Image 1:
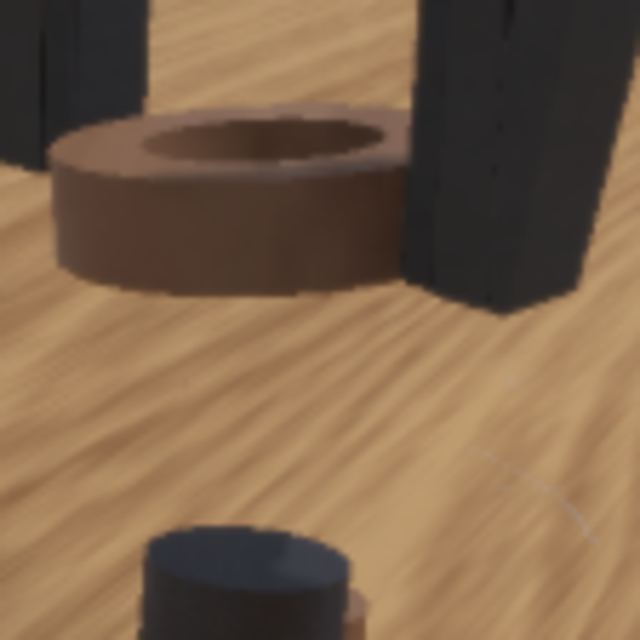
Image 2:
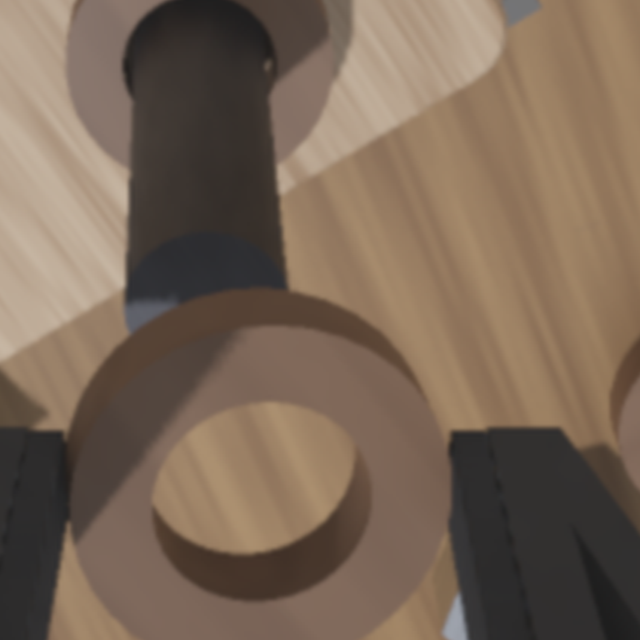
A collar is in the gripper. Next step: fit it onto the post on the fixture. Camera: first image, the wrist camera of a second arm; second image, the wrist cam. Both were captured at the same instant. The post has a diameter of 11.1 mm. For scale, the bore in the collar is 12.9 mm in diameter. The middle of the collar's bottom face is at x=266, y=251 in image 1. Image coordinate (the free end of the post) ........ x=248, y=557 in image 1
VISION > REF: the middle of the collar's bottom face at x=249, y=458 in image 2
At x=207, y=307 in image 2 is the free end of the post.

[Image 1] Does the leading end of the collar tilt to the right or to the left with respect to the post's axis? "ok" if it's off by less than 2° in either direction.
right

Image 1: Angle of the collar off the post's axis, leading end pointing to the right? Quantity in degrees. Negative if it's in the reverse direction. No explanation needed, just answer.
7.1

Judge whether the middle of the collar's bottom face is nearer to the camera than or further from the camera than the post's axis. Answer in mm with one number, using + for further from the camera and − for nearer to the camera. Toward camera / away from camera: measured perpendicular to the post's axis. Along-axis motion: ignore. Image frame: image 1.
3

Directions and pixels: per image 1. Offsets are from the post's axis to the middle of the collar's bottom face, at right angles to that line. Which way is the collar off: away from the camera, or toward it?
away
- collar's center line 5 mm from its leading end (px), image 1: x=263, y=158
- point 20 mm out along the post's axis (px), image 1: x=281, y=189
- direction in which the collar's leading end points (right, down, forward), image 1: [0.05, 0.96, 0.27]
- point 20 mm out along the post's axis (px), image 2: x=211, y=463
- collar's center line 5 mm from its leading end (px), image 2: x=260, y=496
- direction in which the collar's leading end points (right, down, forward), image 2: [-0.13, -0.35, 0.93]
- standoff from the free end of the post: 16 mm
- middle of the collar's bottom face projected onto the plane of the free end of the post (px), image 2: x=242, y=334
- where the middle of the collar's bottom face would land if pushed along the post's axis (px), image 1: x=240, y=539
